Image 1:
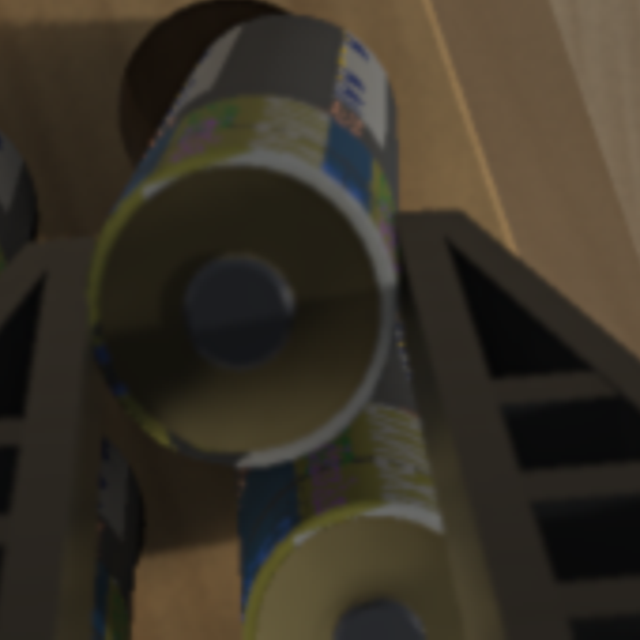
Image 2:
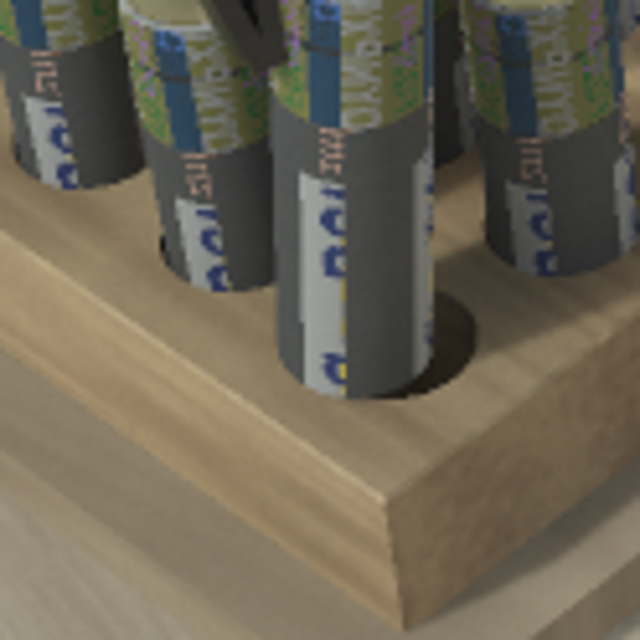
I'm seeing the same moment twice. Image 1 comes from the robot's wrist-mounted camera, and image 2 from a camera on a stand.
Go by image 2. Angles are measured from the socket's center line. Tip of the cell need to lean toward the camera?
Yes
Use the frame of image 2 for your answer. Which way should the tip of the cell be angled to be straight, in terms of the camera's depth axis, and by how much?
Toward the camera, 2°
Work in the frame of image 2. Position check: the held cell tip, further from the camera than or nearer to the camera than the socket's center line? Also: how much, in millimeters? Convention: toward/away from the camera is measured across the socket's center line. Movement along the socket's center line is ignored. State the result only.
1 mm nearer
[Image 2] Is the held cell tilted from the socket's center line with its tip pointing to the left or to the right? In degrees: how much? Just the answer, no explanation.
6° left
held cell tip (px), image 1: (290, 121)
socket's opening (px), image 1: (232, 109)
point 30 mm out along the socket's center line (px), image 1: (241, 233)
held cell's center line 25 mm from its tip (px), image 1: (269, 196)
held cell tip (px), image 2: (355, 346)
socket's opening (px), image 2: (396, 341)
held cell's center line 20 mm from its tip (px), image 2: (353, 193)
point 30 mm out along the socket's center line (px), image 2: (361, 106)
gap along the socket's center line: 1 mm
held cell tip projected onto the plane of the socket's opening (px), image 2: (356, 352)
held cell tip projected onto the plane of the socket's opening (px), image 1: (289, 118)
